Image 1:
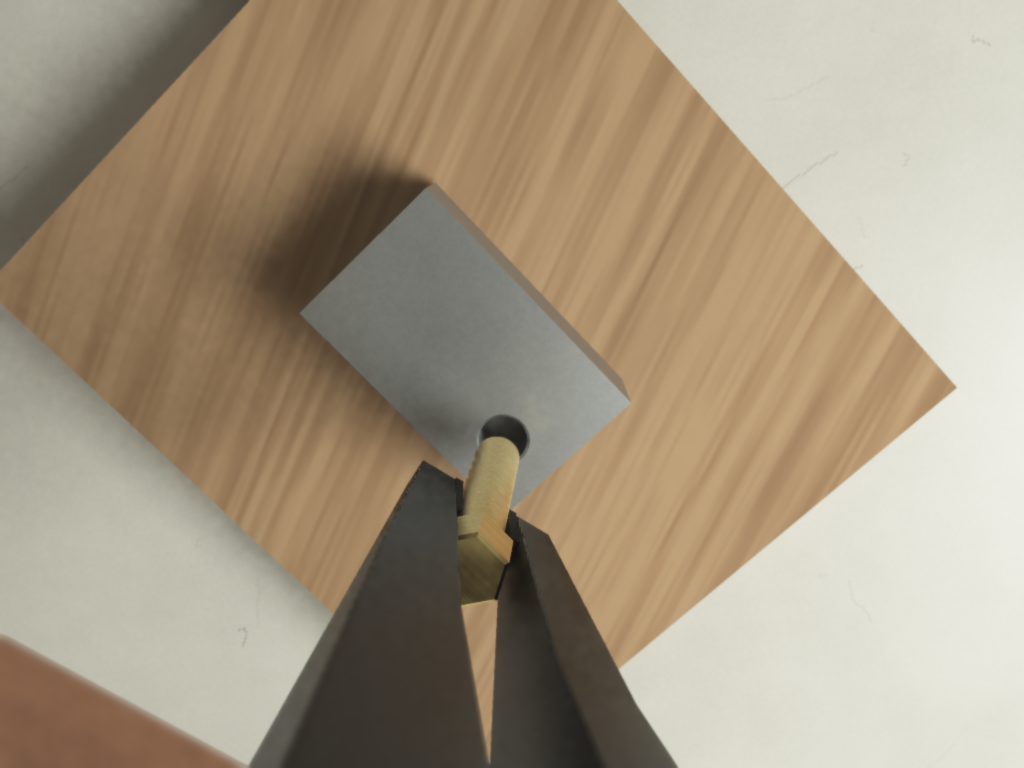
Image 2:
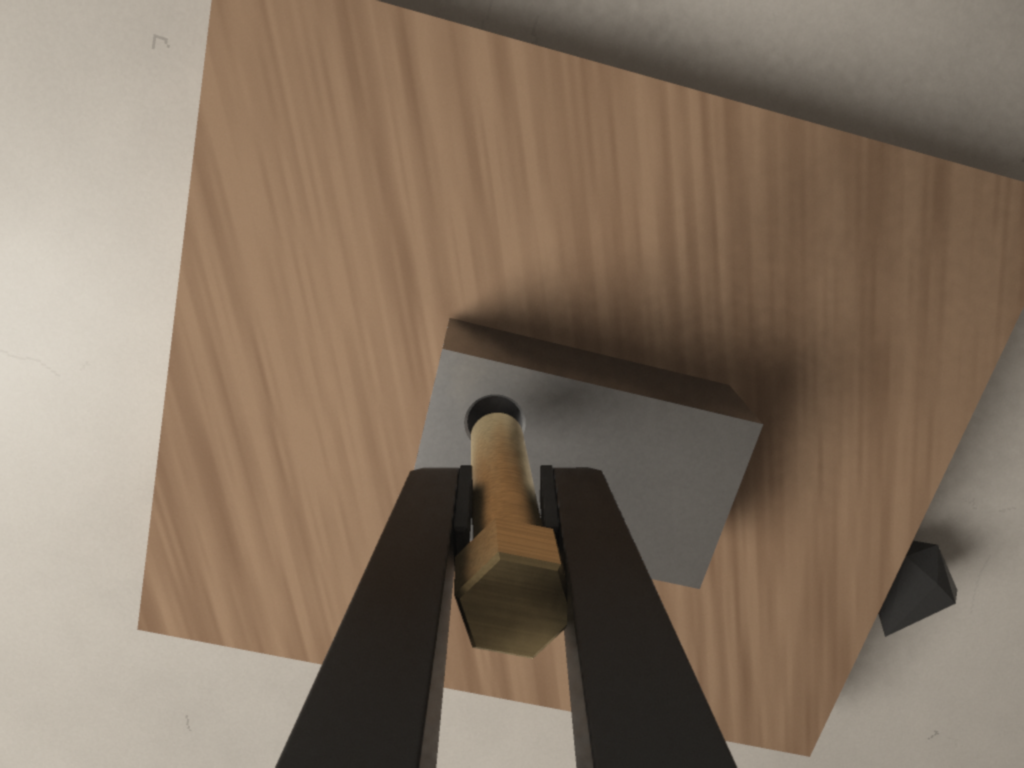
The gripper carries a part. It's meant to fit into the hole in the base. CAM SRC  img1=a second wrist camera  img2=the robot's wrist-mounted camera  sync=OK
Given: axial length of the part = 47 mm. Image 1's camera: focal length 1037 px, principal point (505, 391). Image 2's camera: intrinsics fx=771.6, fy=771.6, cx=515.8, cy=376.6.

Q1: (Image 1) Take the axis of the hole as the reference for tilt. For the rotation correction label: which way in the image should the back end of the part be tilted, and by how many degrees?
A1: Right, 3°
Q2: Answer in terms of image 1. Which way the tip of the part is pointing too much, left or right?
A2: It points too much to the right.
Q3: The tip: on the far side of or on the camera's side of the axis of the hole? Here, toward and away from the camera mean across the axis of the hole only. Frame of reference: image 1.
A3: far side
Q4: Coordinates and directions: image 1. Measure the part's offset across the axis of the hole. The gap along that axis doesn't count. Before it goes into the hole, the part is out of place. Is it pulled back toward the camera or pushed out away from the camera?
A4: Pushed out
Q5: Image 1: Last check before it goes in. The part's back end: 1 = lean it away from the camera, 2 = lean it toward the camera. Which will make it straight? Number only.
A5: 2
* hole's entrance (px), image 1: (503, 440)
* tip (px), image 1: (497, 458)
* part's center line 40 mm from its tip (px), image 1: (472, 549)
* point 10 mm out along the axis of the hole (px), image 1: (501, 456)
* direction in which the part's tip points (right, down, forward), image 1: [0.08, -0.27, 0.96]
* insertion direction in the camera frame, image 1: [0.02, -0.24, 0.97]
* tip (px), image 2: (497, 437)
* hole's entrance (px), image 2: (494, 423)
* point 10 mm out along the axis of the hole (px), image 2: (494, 448)
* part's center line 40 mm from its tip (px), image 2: (512, 570)
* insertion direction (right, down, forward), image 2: [-0.03, -0.32, 0.95]
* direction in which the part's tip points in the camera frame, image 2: [-0.06, -0.27, 0.96]
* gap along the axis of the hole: 9 mm
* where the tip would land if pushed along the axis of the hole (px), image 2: (497, 417)
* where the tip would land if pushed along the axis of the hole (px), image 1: (498, 444)
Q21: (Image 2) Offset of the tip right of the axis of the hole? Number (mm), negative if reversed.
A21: 0
